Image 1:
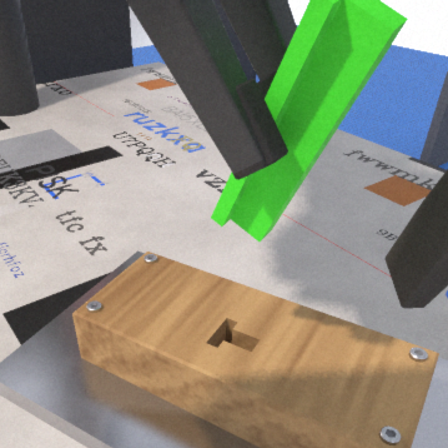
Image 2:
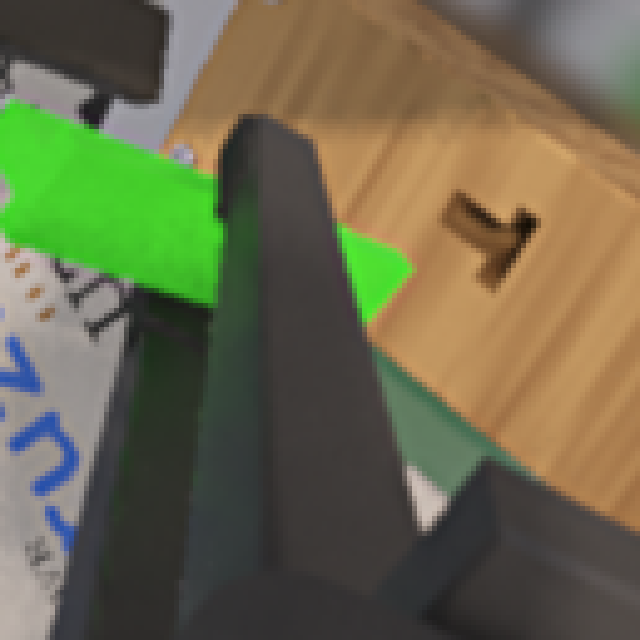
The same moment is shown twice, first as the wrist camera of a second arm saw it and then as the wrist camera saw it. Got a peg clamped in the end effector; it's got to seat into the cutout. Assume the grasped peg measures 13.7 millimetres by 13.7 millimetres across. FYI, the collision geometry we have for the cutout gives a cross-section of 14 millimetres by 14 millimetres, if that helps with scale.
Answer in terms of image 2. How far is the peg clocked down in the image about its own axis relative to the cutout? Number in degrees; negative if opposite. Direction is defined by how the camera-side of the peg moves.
4.7
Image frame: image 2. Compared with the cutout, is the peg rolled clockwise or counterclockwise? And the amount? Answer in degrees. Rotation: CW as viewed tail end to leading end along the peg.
Clockwise, 4.7°
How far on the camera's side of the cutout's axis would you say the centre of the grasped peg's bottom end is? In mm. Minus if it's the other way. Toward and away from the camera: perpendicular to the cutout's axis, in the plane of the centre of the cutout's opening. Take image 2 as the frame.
0
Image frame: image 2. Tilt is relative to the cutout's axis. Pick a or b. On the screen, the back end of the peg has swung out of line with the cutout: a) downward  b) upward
b
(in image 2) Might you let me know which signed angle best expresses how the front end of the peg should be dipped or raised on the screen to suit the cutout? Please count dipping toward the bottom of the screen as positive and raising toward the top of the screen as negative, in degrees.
-24.3°
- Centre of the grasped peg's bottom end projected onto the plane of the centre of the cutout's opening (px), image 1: x=235, y=337
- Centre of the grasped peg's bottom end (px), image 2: x=355, y=273
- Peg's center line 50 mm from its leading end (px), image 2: x=69, y=173
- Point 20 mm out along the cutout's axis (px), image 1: x=239, y=288
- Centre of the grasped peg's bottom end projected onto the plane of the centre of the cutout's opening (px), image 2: x=482, y=231
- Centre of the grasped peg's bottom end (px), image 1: x=245, y=220
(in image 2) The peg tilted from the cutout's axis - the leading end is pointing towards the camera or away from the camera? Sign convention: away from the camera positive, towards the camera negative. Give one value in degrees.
-6.5
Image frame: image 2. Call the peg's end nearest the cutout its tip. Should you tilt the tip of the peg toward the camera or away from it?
away
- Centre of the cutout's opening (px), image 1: x=235, y=337
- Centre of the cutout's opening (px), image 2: x=482, y=231
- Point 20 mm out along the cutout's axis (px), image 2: x=427, y=249
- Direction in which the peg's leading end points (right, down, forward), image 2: [0.67, 0.25, 0.70]
